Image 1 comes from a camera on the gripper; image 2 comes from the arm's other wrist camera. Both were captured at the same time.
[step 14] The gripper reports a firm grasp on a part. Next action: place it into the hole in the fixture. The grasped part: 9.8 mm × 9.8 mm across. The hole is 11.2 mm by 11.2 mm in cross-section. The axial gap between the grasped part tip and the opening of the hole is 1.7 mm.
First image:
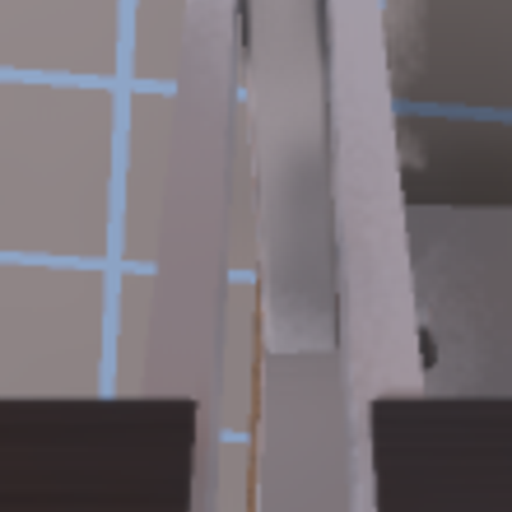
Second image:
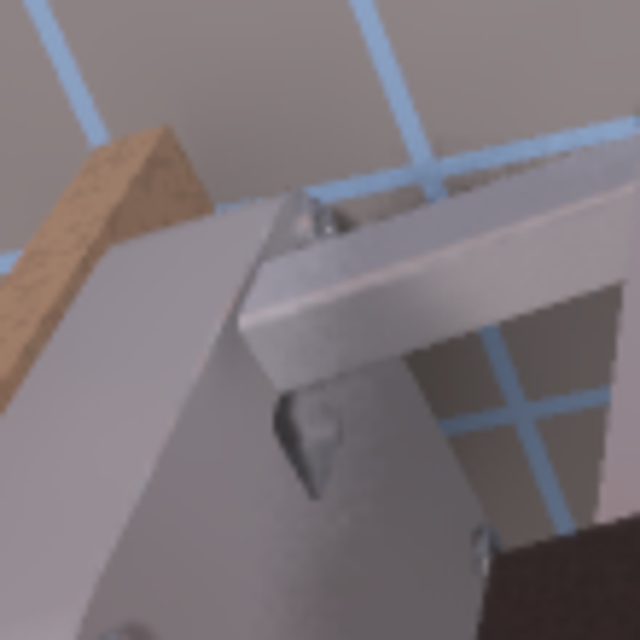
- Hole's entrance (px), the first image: [392, 332]
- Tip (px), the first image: [301, 319]
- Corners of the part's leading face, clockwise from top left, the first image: [265, 289], [337, 287], [340, 351], [264, 353]
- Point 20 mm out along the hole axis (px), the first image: [397, 214]
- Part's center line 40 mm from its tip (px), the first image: [287, 73]
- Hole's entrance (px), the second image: [309, 425]
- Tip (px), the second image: [274, 326]
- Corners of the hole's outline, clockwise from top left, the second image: [302, 343], [347, 425], [317, 510], [268, 424]
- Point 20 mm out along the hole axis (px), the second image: [491, 373]
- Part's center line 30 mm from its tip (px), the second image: [548, 233]
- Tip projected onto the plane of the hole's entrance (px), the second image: [259, 331]
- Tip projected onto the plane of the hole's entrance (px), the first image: [301, 329]

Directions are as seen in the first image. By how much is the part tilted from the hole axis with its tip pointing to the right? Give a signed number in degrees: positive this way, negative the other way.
3

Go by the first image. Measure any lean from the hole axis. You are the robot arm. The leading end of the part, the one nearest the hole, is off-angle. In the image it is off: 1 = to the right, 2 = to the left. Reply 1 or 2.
1

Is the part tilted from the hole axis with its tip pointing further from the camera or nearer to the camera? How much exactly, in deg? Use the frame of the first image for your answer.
0°

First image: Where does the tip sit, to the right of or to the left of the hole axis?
Left

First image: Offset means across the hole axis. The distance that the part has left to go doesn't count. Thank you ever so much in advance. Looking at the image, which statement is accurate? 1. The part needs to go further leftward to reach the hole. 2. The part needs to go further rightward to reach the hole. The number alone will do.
2
